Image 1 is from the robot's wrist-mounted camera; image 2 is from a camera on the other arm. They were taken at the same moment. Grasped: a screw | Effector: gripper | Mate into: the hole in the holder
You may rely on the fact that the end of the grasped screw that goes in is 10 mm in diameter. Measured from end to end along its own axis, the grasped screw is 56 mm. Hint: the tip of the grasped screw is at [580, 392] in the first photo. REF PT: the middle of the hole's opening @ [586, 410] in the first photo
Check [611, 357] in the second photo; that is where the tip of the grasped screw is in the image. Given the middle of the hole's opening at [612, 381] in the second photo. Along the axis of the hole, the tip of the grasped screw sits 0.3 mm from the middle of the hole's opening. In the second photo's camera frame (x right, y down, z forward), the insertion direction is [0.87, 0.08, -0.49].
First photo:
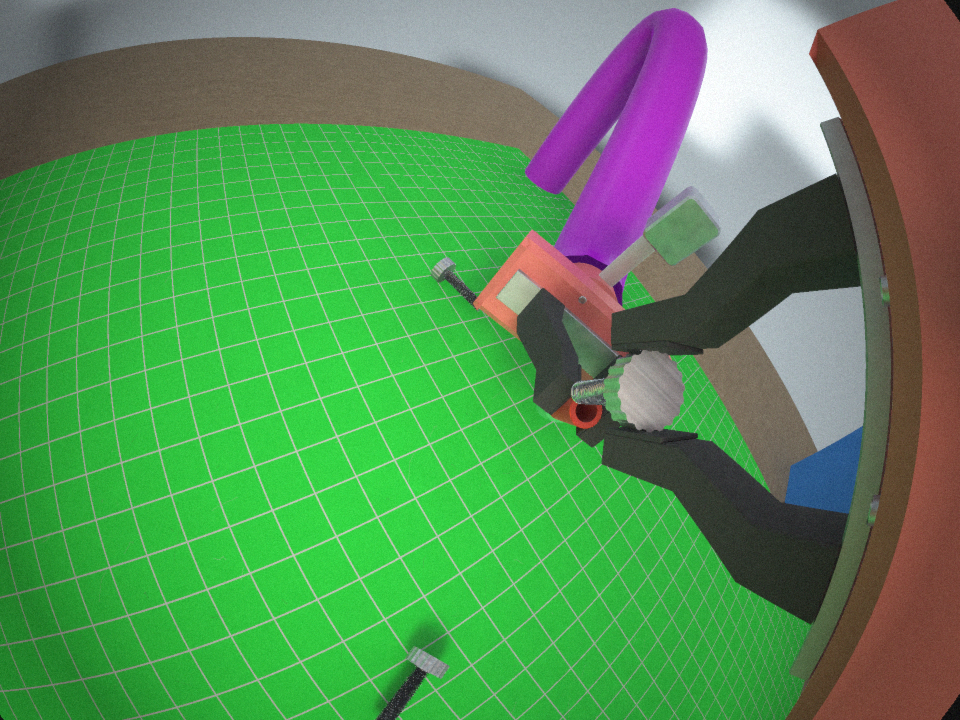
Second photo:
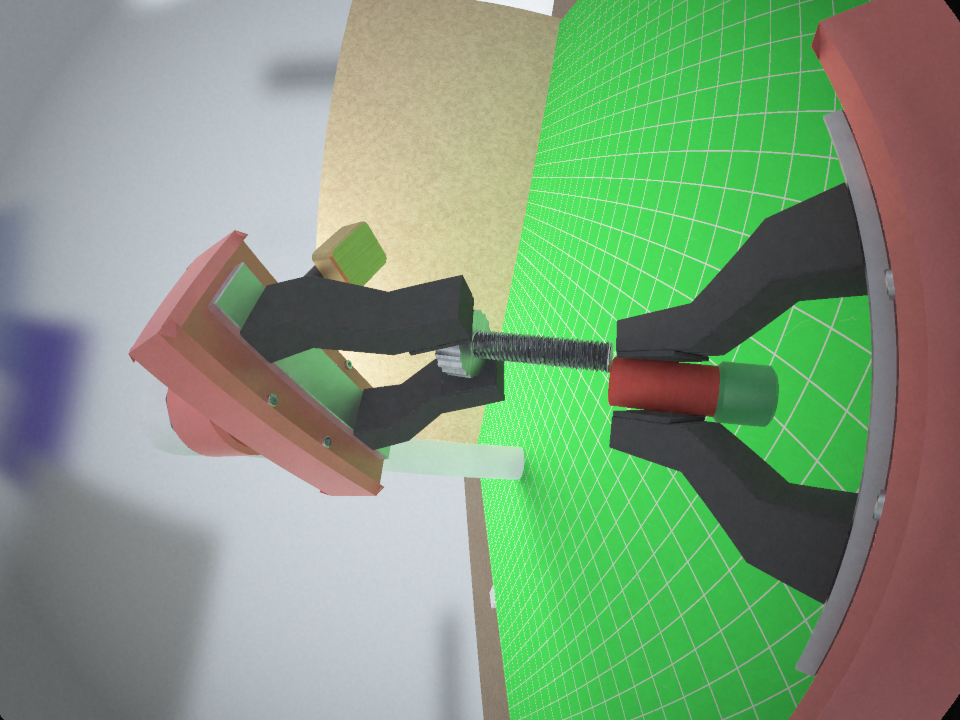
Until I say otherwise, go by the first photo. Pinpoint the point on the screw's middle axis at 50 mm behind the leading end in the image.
[642, 391]

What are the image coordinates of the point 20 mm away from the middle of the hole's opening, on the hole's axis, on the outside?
[606, 415]

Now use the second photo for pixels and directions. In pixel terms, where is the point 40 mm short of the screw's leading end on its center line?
[492, 345]

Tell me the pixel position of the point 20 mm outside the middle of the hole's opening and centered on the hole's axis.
[552, 375]

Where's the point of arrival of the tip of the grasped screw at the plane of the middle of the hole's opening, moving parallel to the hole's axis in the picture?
[612, 357]

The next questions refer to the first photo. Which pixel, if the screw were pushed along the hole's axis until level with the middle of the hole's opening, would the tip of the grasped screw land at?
[580, 392]

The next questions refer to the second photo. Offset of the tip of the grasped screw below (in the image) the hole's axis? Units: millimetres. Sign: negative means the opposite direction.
-7

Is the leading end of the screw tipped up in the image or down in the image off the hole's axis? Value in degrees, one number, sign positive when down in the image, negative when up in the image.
1

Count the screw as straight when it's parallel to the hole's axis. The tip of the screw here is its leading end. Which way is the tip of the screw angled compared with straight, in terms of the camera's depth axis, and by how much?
Away from the camera, 2°

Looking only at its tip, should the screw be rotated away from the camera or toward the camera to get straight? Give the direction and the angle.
Toward the camera, 2°

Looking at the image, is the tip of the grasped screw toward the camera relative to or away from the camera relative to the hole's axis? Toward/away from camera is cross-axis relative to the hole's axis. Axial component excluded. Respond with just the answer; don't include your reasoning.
toward

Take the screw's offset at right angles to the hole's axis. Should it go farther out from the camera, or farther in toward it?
Farther out from the camera, 4 mm.

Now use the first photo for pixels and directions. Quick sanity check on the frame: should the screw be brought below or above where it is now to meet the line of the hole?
Below

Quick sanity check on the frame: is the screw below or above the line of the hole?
Above
